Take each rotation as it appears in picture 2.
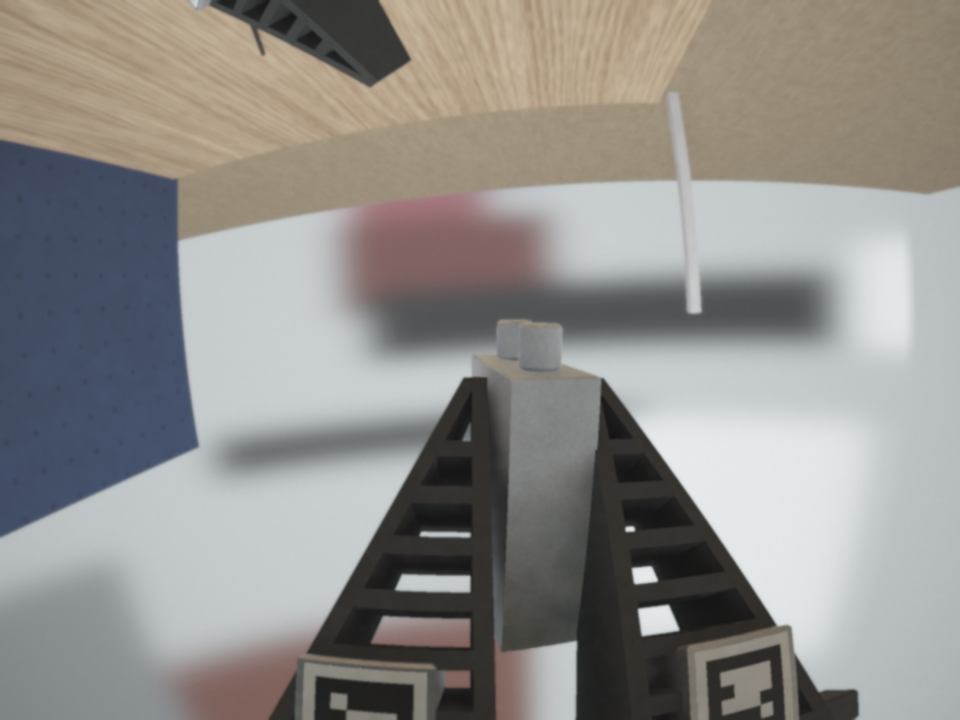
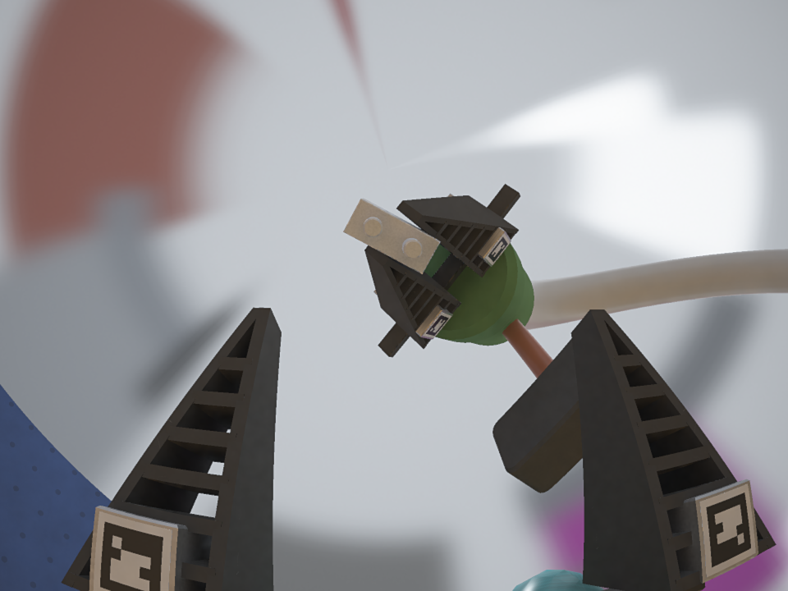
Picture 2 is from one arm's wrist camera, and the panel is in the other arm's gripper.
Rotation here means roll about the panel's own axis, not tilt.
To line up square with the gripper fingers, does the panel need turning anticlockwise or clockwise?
clockwise
